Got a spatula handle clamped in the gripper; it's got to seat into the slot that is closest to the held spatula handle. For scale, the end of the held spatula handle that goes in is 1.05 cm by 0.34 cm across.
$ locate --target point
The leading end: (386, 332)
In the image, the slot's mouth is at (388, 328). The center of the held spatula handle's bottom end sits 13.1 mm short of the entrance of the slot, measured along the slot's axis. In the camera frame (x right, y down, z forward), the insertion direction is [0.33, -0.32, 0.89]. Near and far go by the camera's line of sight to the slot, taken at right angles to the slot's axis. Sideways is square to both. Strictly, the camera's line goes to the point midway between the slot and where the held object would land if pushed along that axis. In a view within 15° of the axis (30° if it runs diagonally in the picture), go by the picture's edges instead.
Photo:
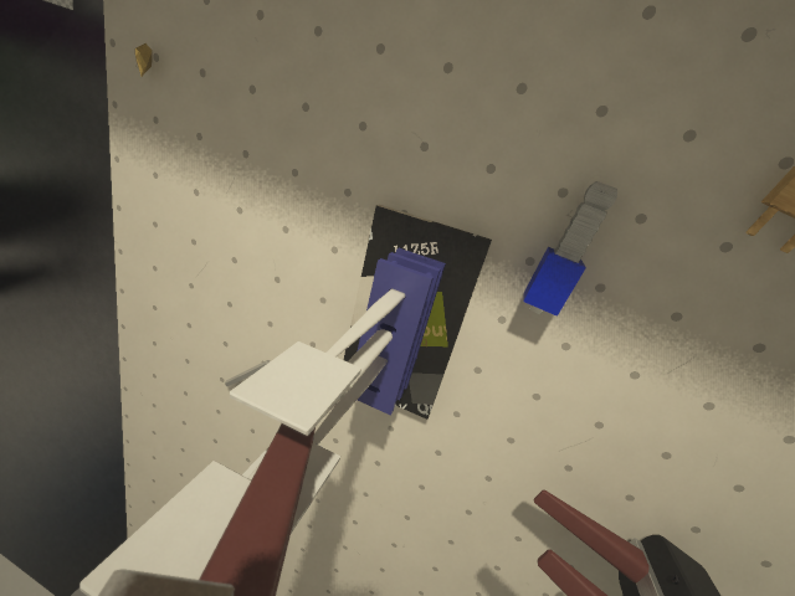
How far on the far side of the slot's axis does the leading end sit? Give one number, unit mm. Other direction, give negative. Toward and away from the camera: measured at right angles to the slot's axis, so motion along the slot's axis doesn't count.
-5
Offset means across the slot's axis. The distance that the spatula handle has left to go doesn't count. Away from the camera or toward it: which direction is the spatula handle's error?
Toward the camera.
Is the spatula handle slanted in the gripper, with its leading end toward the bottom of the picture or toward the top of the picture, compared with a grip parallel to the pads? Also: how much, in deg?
0°
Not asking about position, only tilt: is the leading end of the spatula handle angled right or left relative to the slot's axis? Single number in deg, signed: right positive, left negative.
0
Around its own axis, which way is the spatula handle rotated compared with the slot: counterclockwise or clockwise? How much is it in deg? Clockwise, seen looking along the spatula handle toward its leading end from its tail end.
0°
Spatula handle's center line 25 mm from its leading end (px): (370, 350)
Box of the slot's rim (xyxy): [380, 323, 396, 333]
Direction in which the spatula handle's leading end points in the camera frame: [0.33, -0.32, 0.89]
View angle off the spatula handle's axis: 32°
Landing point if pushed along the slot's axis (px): (394, 324)
